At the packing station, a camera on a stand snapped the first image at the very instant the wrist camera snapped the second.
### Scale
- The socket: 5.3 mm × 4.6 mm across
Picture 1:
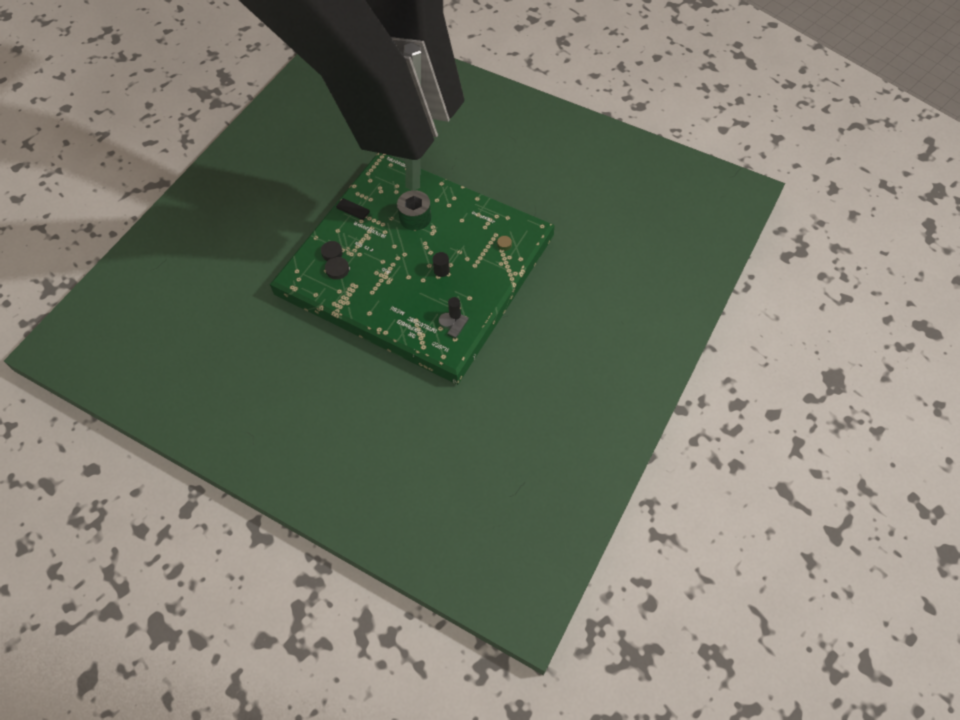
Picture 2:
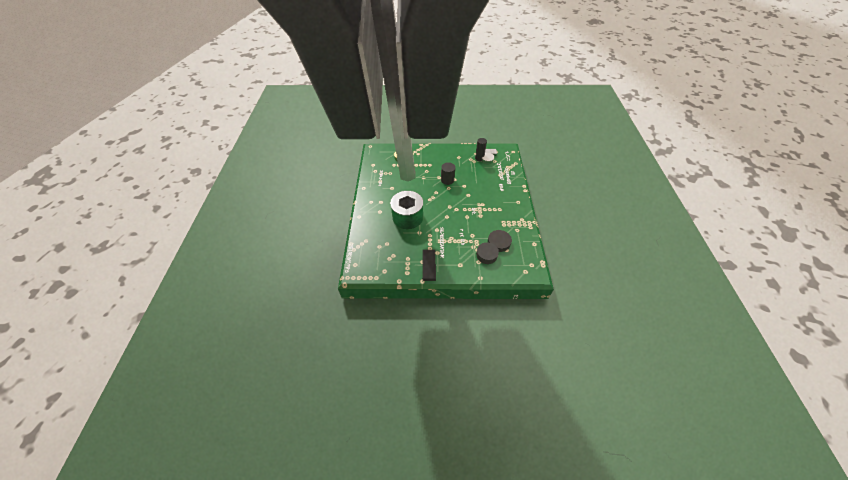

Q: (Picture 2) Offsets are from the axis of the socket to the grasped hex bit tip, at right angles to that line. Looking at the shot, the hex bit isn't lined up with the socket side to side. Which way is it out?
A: Right
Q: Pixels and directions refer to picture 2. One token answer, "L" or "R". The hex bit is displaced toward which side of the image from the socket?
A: R
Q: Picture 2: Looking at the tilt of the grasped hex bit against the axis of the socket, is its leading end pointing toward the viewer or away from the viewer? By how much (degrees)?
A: 3° toward
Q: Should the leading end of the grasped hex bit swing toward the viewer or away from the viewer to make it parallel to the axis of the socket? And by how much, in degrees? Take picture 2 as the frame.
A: 3° away
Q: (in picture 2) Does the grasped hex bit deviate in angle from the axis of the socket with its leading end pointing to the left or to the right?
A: right
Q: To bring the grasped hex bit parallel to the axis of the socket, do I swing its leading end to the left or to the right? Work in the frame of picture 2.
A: left
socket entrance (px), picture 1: (413, 203)
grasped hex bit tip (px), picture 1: (412, 185)
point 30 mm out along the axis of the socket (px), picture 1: (403, 122)
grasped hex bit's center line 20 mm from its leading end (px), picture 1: (412, 127)
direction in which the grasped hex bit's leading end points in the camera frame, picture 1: [-0.07, 0.52, 0.85]
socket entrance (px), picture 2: (406, 202)
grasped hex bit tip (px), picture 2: (408, 176)
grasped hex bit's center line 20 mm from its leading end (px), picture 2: (397, 105)
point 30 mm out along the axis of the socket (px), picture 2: (400, 104)
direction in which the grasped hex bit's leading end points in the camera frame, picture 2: [0.08, 0.65, 0.76]
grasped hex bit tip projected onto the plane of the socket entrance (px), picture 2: (409, 199)
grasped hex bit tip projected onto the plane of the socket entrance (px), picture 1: (415, 206)
